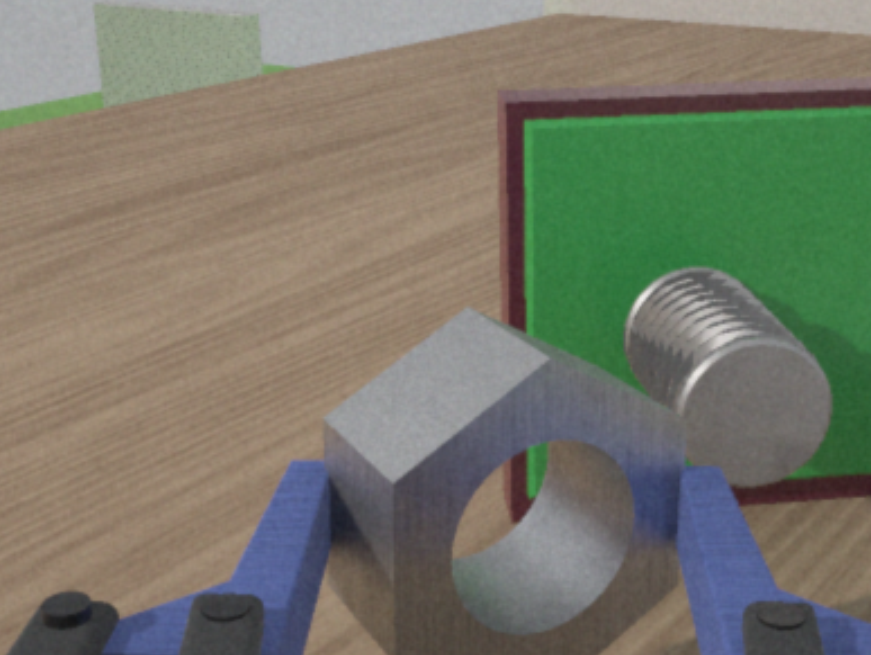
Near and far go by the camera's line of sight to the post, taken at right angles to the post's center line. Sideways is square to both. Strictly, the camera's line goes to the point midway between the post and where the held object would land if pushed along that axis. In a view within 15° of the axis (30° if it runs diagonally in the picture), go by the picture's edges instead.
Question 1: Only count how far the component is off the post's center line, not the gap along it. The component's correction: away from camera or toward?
Away from the camera.
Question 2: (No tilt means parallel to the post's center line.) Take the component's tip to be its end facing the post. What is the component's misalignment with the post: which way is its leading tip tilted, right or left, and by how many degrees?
Left, 19 degrees
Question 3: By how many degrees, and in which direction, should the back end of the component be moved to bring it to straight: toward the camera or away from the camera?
10°, toward the camera
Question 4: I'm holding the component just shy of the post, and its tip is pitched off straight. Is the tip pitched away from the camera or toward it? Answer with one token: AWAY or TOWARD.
TOWARD
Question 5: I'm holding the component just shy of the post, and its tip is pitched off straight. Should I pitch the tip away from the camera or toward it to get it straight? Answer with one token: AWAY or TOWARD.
AWAY
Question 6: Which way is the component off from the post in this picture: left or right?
left
